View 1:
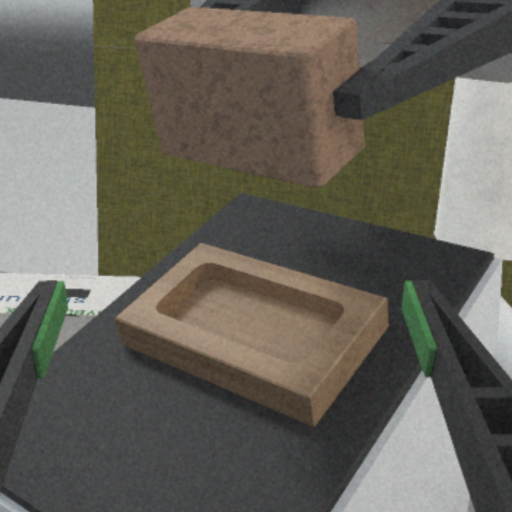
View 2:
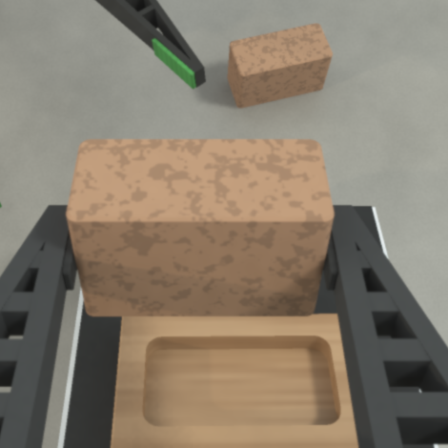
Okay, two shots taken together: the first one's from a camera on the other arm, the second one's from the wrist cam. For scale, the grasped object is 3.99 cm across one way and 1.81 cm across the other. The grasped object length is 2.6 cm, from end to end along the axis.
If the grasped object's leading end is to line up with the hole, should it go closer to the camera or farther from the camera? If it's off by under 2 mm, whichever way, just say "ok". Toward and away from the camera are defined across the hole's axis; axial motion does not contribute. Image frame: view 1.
Farther

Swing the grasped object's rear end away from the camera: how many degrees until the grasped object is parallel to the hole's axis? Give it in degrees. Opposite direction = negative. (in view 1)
0
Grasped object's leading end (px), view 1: (259, 150)
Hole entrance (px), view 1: (246, 307)
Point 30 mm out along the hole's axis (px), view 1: (226, 202)
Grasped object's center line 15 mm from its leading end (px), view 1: (248, 81)
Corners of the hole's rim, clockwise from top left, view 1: (149, 309), (204, 259), (349, 305), (299, 366)
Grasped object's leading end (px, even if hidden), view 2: (200, 275)
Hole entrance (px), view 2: (240, 378)
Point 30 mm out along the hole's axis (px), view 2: (246, 302)
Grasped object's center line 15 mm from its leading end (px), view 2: (200, 220)
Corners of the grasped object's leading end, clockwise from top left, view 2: (98, 239), (301, 239), (312, 315), (87, 315)
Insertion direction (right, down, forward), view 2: [0.00, 0.72, 0.69]
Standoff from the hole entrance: 43 mm
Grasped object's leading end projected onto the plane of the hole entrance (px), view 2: (200, 391)
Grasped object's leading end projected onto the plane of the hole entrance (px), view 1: (285, 310)
